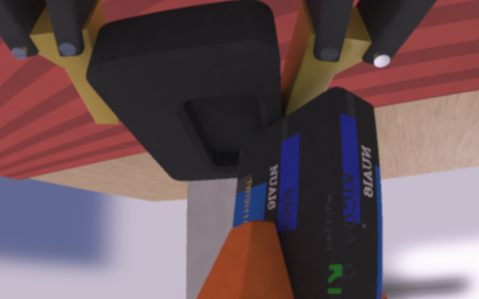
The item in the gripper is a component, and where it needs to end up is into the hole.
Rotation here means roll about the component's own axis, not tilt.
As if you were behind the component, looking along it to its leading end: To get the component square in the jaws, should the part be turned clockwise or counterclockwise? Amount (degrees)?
0°
